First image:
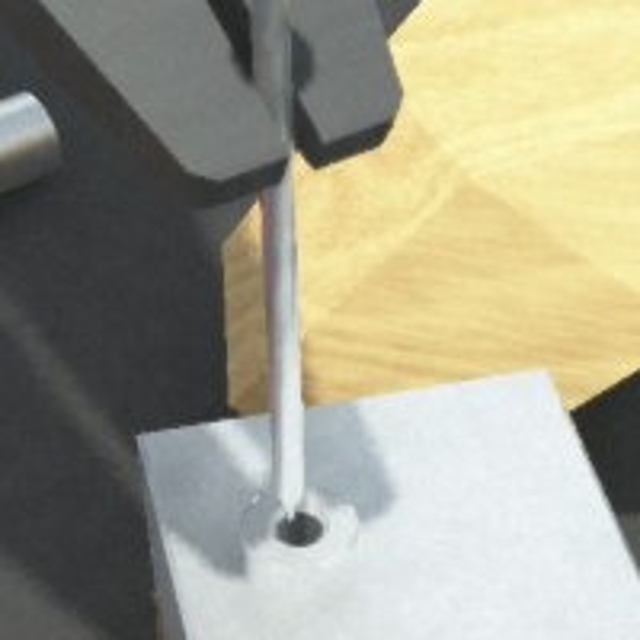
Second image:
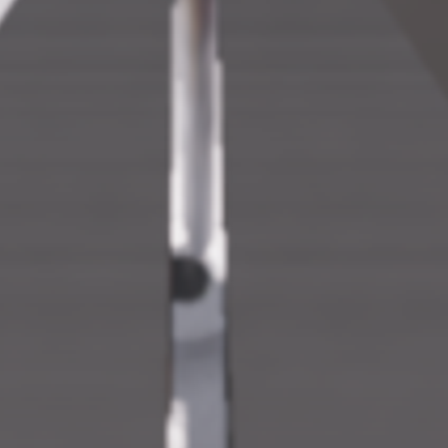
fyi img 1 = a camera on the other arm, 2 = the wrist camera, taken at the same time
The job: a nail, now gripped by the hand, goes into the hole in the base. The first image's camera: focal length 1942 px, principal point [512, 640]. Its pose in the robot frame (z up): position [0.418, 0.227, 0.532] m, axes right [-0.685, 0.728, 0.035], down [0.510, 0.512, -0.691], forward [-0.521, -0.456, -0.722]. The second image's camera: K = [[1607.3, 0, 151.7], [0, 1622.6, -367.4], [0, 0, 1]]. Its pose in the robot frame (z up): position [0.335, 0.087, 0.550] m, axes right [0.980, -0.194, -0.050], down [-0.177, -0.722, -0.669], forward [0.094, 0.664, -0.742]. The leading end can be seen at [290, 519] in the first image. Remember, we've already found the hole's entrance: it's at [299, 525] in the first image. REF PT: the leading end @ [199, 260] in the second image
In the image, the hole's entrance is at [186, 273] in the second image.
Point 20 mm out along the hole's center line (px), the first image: [292, 346]
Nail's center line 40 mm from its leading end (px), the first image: [274, 113]
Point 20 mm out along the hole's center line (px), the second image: [184, 145]
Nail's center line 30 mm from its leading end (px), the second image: [196, 52]
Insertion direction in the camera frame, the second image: [0.02, 0.73, 0.69]
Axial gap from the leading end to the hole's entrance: 1.6 mm
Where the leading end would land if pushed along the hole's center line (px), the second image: [199, 269]
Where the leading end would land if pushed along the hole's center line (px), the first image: [290, 532]
